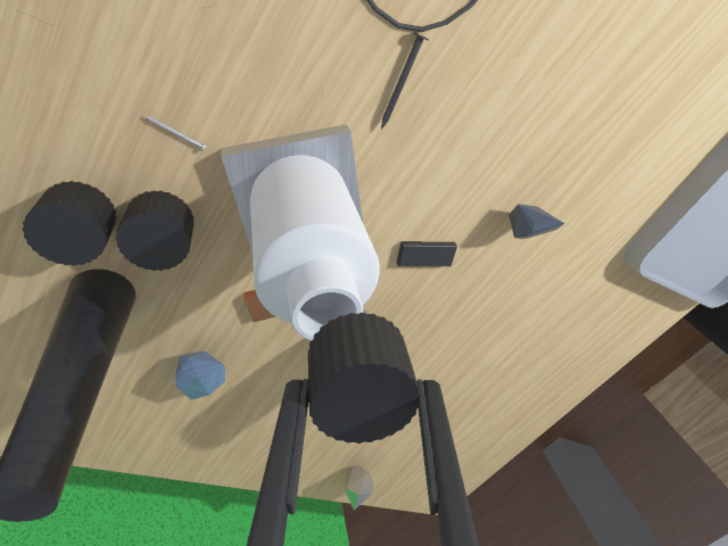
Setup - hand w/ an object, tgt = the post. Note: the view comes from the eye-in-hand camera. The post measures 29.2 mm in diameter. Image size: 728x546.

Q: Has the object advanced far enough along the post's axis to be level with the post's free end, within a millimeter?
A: no
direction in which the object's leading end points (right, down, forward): [-0.12, -0.51, 0.85]
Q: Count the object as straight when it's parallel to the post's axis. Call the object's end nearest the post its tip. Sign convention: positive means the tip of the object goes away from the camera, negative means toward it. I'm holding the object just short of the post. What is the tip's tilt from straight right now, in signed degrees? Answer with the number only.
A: 6
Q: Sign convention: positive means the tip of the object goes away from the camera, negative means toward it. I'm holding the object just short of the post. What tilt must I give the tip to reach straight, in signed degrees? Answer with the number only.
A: -6
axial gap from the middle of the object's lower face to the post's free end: 19.3 mm
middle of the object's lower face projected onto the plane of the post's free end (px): (347, 318)
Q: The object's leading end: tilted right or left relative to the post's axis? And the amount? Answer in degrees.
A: 5 degrees right
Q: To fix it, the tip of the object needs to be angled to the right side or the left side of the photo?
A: It needs to be angled to the left side.
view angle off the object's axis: 41 degrees
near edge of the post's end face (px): (320, 289)
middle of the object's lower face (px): (356, 351)
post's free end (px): (327, 315)
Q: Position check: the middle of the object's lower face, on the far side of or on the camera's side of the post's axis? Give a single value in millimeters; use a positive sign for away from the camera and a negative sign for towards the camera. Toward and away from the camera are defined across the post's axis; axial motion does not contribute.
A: 3.9
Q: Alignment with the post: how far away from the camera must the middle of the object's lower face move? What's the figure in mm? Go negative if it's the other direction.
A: -3.9
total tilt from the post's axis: 8 degrees
